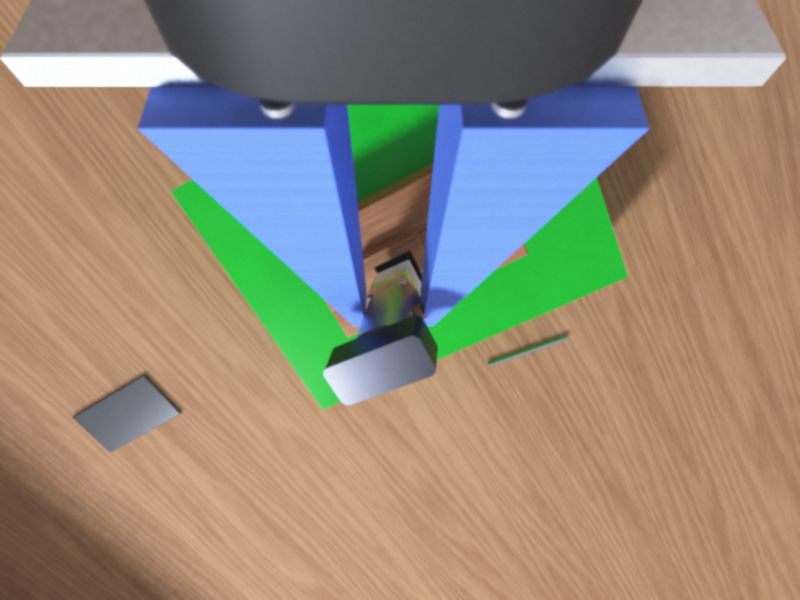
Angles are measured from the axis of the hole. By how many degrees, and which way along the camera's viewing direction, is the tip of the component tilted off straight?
3° toward the camera
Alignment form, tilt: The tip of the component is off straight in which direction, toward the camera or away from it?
The tip is off straight by 3° toward the camera.
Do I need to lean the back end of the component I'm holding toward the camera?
Yes.
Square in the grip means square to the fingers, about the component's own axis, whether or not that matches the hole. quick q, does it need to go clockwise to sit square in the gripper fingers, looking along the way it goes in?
yes
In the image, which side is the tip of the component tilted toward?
Right
